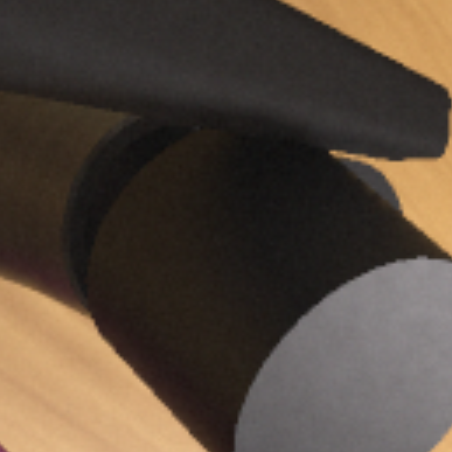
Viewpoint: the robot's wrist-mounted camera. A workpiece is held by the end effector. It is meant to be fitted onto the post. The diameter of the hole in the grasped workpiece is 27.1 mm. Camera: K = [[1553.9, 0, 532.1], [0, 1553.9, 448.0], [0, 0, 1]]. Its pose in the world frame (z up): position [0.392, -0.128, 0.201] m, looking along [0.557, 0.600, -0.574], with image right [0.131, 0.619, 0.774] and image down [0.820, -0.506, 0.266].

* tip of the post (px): [169, 223]
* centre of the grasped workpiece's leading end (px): [217, 246]
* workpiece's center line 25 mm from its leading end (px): [355, 380]
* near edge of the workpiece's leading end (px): [111, 203]
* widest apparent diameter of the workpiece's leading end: 289 px
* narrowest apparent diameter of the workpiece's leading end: 203 px
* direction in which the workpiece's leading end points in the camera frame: [-0.64, -0.58, 0.50]
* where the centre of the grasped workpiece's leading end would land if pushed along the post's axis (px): [169, 226]
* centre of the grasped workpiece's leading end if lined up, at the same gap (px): [217, 244]
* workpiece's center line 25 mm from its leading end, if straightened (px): [381, 317]
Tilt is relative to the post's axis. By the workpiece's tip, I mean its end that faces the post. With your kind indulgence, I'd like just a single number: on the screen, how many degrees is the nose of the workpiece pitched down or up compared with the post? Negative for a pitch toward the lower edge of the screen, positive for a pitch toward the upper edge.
+15°
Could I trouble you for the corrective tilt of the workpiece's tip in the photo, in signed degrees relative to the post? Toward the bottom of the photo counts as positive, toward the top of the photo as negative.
+15°
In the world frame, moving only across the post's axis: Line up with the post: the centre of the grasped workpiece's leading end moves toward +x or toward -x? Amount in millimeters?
0 mm
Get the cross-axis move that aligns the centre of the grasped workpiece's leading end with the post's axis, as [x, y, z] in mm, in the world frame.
[-0.2, 0.1, 0.0]
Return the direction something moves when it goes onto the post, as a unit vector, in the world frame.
[-0.06, 0.06, -1.00]
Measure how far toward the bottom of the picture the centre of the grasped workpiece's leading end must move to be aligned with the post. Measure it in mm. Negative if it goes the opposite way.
0
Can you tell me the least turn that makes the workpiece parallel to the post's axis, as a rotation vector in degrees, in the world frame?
[-8, -13, 0]
